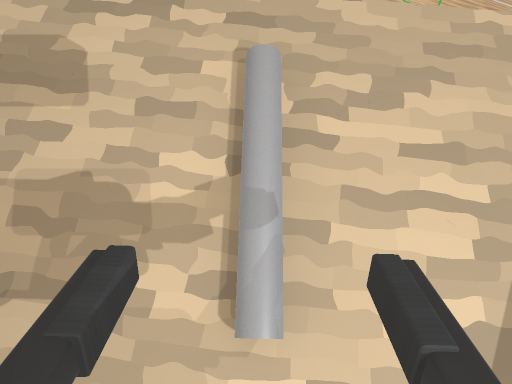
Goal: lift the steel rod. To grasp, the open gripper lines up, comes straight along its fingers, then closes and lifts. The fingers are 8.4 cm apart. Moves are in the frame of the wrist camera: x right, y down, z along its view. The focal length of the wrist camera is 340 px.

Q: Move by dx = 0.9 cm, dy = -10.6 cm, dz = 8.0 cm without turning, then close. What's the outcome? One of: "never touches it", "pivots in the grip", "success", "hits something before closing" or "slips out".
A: never touches it
